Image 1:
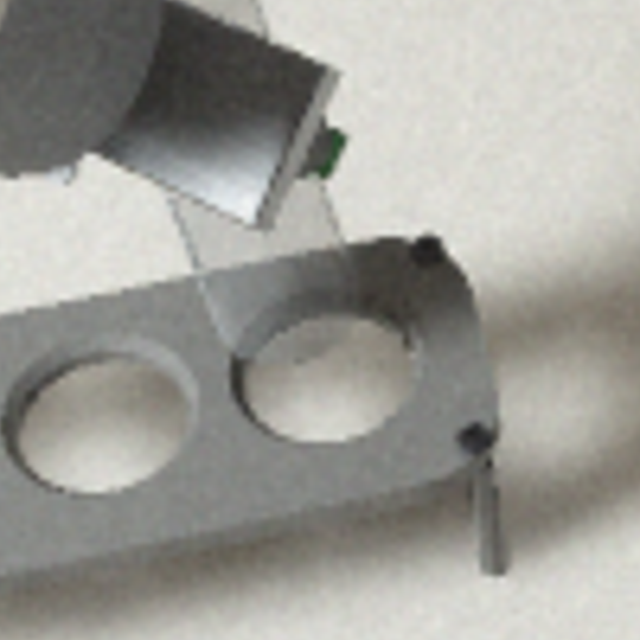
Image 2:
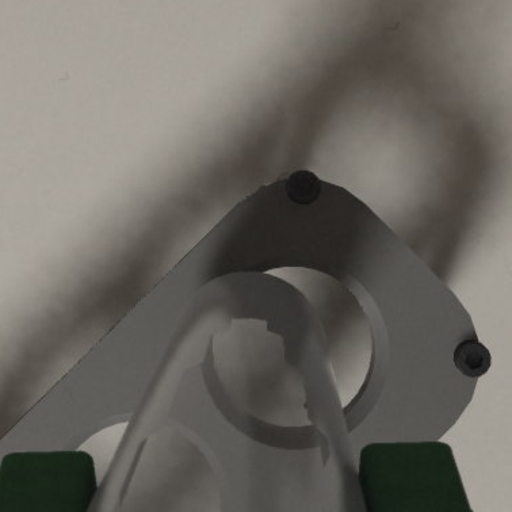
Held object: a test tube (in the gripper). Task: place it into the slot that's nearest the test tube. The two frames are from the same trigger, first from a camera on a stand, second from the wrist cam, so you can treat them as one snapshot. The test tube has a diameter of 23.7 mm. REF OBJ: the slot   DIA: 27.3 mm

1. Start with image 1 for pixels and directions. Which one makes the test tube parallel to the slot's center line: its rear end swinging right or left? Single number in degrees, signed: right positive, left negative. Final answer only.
5.1

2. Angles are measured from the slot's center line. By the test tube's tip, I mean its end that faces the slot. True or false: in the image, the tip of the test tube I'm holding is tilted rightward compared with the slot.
True

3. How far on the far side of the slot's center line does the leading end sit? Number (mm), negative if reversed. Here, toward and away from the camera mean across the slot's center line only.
7.2

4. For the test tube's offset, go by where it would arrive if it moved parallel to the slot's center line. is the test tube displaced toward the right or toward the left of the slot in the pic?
toward the left

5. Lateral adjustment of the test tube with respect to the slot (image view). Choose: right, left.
Right

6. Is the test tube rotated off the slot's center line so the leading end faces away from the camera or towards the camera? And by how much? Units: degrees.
Away, 0.7°
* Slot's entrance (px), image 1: (326, 365)
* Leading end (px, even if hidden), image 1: (290, 307)
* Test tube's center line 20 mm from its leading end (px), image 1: (262, 235)
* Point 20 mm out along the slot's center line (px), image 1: (310, 292)
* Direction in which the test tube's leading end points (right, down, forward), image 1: [0.06, 0.56, 0.83]
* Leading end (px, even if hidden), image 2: (249, 346)
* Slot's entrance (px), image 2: (294, 351)
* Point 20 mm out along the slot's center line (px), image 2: (306, 384)
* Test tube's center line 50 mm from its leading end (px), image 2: (232, 506)
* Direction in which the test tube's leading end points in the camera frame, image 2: [0.07, 0.01, 1.00]
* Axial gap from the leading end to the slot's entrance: 7.7 mm
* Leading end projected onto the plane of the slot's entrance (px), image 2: (248, 335)
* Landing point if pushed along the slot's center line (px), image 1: (296, 335)

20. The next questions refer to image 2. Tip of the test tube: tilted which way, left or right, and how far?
3.1° to the right

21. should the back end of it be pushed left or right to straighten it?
right
